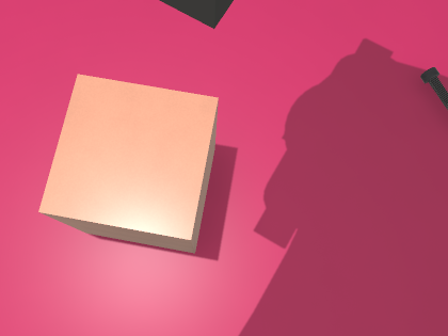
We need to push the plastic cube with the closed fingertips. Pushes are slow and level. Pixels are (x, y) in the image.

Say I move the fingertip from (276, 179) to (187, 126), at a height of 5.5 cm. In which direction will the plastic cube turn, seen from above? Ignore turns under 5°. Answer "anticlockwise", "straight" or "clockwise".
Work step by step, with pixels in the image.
In the image, it goes mostly left.
The center of mass is at (143, 174). Projected to the push's height, it's at (135, 159).
The push's line passes above the center of mass.
Pushing left, above the center of mass, turns it counterclockwise.
Answer: anticlockwise
